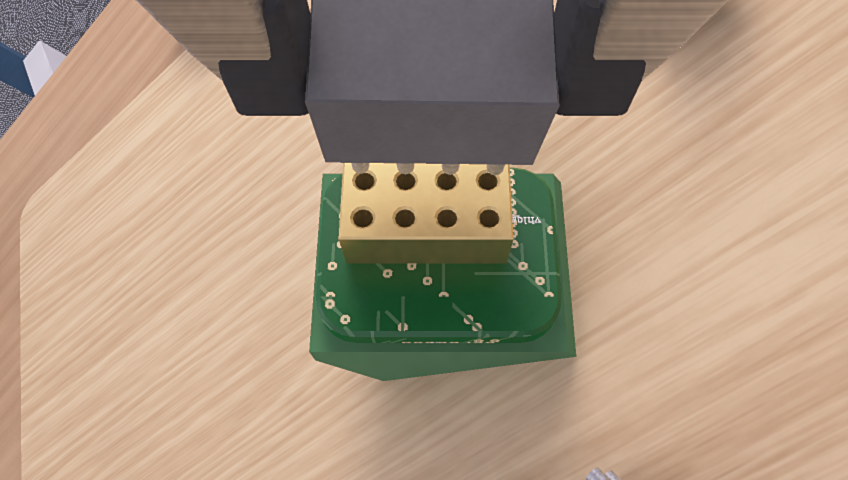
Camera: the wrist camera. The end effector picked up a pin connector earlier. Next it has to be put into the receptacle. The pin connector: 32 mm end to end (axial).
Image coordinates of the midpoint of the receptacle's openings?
(426, 198)
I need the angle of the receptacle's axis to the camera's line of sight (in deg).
27 deg
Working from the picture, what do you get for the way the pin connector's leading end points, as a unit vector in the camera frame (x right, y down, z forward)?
[-0.03, 0.27, 0.96]
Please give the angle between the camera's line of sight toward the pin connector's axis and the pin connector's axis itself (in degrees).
24 deg
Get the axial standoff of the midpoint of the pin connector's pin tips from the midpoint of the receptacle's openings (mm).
10.6 mm
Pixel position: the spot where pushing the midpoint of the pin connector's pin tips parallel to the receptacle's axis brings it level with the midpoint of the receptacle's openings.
(428, 174)
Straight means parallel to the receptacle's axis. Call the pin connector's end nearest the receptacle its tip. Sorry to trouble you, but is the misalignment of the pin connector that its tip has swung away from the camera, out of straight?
Yes
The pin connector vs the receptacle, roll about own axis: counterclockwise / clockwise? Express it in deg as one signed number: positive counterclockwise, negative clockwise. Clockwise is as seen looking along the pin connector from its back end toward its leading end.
0
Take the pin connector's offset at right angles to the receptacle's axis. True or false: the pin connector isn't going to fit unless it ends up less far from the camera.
True
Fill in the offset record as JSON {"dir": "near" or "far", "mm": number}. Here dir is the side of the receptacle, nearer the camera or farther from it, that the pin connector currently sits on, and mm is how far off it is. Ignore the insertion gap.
{"dir": "far", "mm": 5.2}
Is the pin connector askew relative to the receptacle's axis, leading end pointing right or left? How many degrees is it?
left, 1 deg
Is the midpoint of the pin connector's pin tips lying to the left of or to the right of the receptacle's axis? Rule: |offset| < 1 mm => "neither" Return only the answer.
neither
